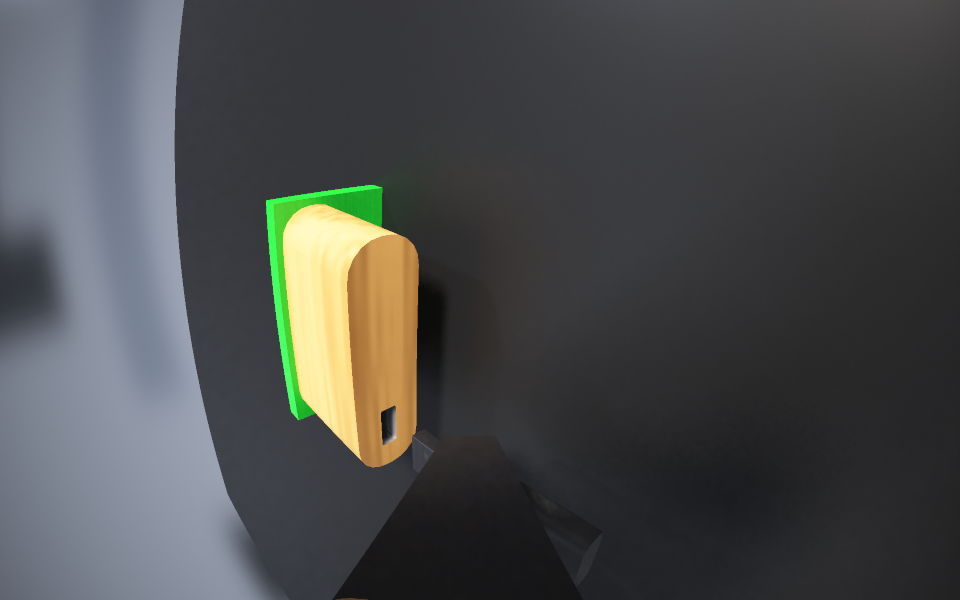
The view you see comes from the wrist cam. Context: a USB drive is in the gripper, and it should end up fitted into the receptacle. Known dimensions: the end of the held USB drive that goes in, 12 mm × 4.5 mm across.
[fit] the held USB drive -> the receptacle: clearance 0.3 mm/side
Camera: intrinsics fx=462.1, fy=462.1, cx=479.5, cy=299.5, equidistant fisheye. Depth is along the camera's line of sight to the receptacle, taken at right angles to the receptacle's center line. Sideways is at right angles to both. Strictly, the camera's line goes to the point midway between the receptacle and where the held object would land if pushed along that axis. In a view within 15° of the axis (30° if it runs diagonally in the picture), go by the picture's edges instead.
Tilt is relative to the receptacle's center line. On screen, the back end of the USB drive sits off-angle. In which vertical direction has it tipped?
Up

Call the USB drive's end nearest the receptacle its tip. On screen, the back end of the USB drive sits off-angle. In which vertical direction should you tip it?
Down

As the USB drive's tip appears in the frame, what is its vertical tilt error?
Tip tilted down
